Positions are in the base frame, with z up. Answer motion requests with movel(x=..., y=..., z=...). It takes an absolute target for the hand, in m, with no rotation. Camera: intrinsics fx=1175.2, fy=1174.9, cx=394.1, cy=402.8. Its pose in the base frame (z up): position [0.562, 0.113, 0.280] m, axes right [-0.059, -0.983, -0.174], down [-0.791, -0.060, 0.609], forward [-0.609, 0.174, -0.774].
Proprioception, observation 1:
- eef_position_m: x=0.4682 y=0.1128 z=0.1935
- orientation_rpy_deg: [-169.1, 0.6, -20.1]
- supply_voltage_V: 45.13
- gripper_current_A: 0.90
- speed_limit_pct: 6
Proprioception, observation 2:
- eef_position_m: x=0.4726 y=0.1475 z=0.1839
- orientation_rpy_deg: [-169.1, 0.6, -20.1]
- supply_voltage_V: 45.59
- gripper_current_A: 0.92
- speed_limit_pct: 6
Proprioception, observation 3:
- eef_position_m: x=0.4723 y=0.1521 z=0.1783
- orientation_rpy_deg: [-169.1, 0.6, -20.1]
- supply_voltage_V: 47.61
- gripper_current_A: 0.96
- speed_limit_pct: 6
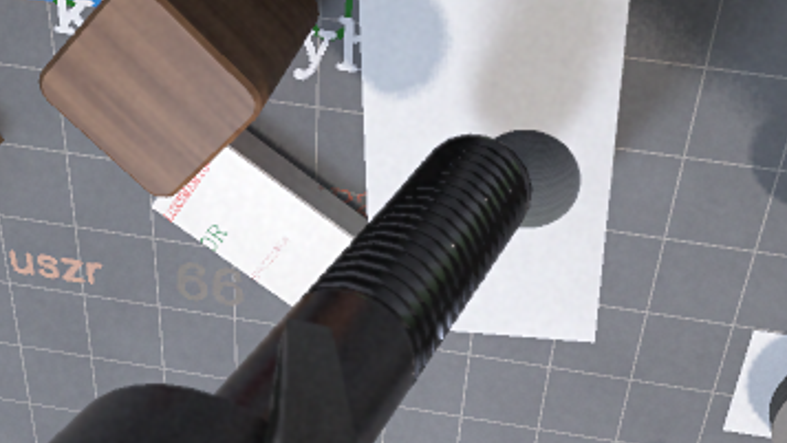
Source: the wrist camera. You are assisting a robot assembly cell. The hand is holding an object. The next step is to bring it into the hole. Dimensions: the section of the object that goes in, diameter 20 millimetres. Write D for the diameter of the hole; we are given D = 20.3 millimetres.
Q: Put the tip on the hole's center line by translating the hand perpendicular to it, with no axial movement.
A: movel(x=0.4649, y=0.1454, z=0.1783)

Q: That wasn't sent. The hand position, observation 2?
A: x=0.4726 y=0.1475 z=0.1839

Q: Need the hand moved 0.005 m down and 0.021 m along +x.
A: movel(x=0.4933, y=0.1521, z=0.1733)

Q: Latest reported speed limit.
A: 6%
